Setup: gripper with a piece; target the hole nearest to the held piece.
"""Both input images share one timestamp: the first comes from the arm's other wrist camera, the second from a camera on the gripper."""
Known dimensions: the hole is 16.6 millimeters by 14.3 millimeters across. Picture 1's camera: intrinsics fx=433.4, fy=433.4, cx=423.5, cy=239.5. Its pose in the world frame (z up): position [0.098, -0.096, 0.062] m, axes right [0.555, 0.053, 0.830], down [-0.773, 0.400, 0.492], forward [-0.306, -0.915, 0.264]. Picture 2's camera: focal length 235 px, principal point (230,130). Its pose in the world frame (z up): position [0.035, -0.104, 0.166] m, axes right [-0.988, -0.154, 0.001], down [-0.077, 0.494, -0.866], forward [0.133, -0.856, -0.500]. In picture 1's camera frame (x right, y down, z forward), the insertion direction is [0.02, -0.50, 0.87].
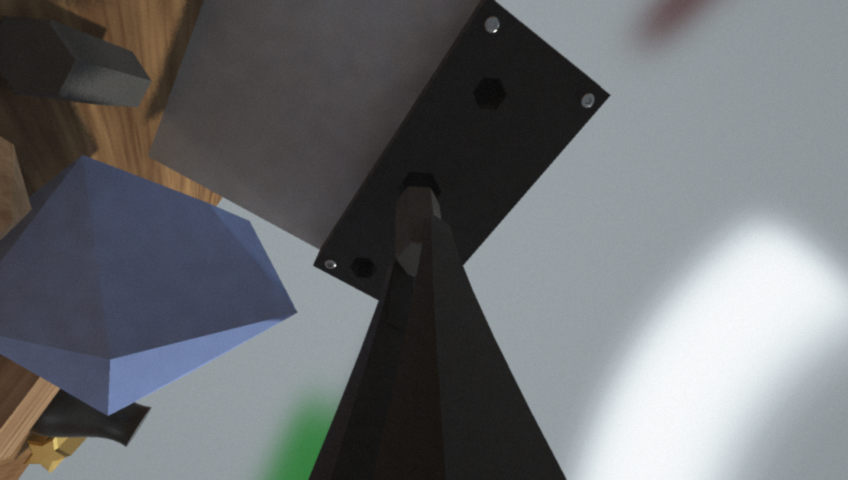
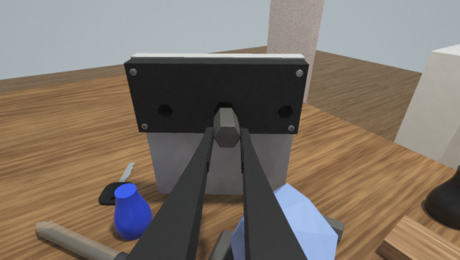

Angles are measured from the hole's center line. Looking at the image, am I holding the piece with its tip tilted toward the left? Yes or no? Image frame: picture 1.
Yes
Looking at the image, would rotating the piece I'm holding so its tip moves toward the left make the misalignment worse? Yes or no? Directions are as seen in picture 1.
Yes
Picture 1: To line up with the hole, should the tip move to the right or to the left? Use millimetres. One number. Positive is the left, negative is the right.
0
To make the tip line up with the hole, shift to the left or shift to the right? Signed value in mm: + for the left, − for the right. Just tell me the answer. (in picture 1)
0
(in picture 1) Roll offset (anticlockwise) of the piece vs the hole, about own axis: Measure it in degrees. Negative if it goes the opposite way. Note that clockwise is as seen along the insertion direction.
-1
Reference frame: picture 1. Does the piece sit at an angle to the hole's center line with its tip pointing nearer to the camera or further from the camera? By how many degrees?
nearer, 7 degrees
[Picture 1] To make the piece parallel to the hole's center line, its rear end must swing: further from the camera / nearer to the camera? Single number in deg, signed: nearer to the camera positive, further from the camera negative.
7
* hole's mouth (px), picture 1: (419,190)
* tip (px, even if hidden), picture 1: (417,202)
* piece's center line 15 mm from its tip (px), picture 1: (419,227)
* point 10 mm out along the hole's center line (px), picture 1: (418,201)
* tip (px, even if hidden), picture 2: (225,117)
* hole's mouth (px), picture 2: (225,111)
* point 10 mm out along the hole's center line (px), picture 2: (224,118)
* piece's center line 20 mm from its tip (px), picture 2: (226,128)
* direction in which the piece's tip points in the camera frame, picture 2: [-0.05, -0.39, 0.92]
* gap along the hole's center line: 9 mm
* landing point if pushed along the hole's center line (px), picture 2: (226,111)
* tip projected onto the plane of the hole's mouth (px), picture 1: (418,192)
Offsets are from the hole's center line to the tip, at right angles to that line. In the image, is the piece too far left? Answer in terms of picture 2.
No
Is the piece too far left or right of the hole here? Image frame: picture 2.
right
